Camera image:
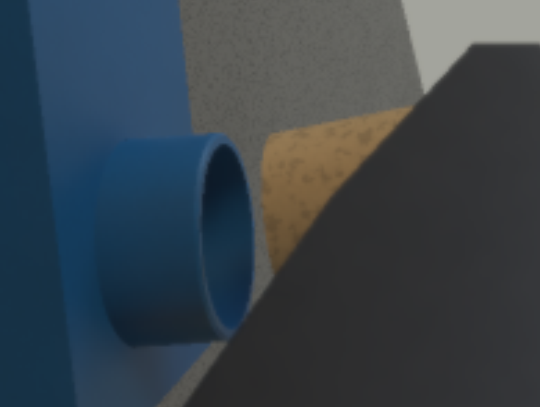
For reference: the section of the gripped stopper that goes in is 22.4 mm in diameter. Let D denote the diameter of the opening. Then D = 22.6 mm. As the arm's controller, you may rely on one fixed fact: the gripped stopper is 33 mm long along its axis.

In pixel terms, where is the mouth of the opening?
[229, 235]
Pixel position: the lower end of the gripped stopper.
[284, 220]
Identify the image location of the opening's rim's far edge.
[253, 233]
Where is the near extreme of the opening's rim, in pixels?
[201, 238]
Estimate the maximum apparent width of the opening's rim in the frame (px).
185
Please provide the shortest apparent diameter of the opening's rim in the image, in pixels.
51
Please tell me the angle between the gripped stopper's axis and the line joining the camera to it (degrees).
78
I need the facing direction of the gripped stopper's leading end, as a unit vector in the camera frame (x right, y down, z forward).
[-0.99, 0.13, -0.01]
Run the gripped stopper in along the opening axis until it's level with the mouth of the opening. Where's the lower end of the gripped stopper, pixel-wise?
[211, 225]
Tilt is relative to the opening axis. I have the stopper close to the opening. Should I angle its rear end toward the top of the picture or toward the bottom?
Bottom
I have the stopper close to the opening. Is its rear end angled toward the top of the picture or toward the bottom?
Top
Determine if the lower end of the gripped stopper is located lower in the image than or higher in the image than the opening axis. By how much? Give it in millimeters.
1.4 mm higher
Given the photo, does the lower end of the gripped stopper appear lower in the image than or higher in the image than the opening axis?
higher
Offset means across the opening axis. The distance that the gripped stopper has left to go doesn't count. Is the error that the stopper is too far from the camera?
No
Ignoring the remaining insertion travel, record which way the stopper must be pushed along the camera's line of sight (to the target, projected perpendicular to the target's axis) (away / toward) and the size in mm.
Away, 7.5 mm
